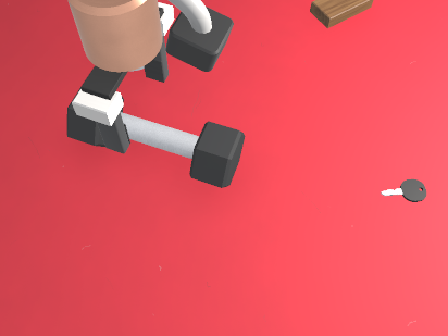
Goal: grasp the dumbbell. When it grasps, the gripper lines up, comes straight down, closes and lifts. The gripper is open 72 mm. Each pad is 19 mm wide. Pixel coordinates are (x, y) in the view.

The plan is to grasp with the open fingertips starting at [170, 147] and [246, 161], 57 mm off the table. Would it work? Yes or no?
No
